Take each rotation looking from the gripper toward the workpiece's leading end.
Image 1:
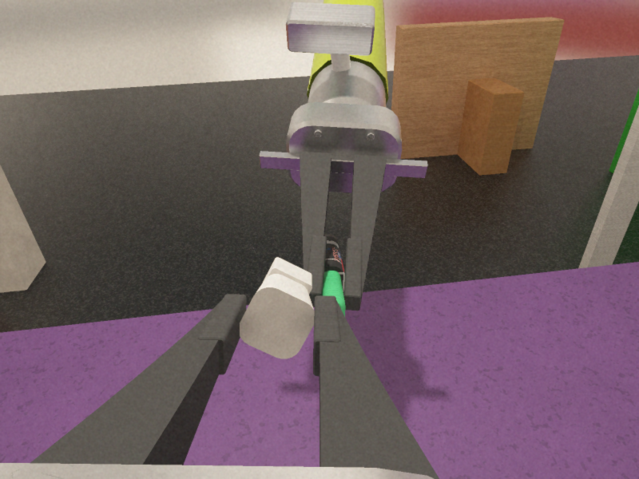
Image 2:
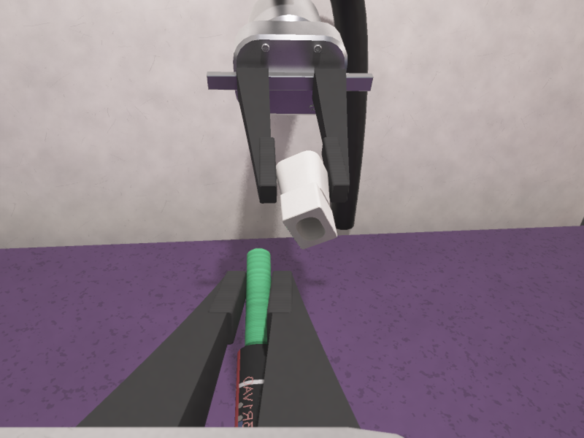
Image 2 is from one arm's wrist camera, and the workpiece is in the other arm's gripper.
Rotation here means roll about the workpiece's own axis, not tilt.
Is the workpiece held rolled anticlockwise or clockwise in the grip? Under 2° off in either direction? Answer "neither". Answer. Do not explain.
Clockwise

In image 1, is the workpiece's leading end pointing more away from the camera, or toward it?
Away

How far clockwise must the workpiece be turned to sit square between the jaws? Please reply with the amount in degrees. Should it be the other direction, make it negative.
-27

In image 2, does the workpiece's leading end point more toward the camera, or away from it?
Toward
